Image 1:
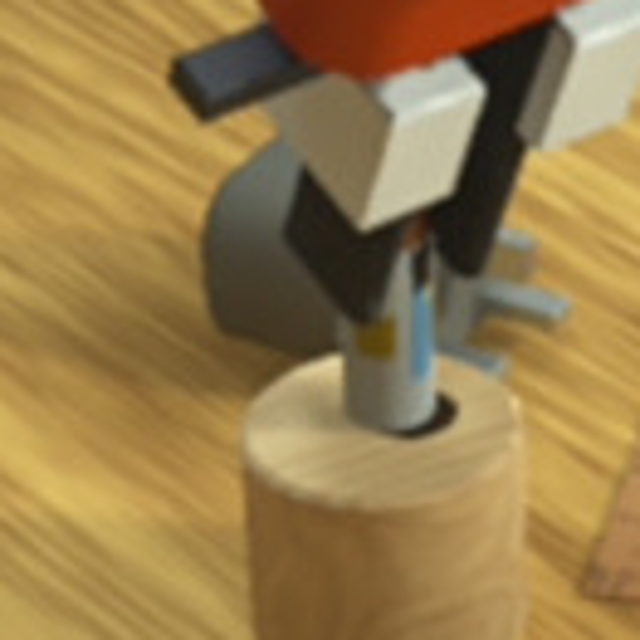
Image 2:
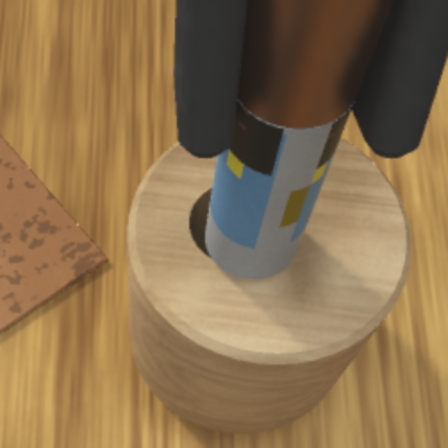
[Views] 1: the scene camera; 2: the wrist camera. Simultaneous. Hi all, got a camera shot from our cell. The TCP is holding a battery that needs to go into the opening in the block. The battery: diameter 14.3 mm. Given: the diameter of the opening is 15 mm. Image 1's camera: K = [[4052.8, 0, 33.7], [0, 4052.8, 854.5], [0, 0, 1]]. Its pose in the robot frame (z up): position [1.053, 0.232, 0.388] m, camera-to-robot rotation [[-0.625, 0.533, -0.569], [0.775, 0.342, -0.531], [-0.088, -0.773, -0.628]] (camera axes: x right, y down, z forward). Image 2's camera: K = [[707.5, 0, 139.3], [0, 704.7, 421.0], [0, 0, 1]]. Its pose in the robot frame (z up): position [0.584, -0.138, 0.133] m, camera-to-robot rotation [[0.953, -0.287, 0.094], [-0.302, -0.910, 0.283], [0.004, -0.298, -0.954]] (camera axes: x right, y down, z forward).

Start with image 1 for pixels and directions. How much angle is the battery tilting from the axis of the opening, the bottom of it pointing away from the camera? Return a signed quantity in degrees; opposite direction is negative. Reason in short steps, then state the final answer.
Bottom at [388, 407]
10 mm back along its center line: [387, 353]
If it were straight, that would be at [386, 353]
The difference has a component of 0.5 px towards the camera
At about 3.46 px/mm, that's 0.5 / 3.46 = 0.1 mm
Its back end leans asin(0.1 / 10) = 1° that way, so its bottom points away from the camera
Final answer: 1
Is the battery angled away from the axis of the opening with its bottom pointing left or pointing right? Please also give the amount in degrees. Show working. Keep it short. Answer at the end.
Bottom at [388, 407]
10 mm back along its center line: [387, 353]
If it were straight, that would be at [386, 353]
The difference has a component of 1.0 px right
At about 6.46 px/mm, that's 1.0 / 6.46 = 0.2 mm
Its back end leans asin(0.2 / 10) = 1° that way, so its bottom points left
Final answer: left, 1°
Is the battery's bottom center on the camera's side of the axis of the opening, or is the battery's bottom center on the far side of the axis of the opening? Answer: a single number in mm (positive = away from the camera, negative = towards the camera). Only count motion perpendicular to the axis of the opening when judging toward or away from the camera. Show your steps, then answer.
Image 1: bottom at [388, 407], opening at [411, 412]
Image 2: bottom at [251, 240], opening at [236, 223]
Let g be the gap along the axis, d the offset away from image 1's camera, and s the offset to the right in image 1
s ≈ -3.5 mm
In image 1 it looks 0.9 mm out along the axis: 0.84 g + 0.55 d = 0.9
In image 2 it looks -1.9 mm out along the axis: 0.56 g - 0.77 d + 0.32 s = -1.9
Solving: g = 0.3 mm, d = 1.2 mm
Final answer: 1.2
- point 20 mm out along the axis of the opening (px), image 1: [407, 303]
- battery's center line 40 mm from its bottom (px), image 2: [310, 16]
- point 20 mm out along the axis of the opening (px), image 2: [257, 135]
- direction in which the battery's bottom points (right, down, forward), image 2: [0.00, 0.32, 0.95]
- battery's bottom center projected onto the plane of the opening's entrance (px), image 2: [250, 241]
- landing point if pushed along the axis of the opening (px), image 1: [388, 409]
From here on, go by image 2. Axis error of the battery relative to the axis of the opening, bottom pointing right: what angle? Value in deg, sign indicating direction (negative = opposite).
1
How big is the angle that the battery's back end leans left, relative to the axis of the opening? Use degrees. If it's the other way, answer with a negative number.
1
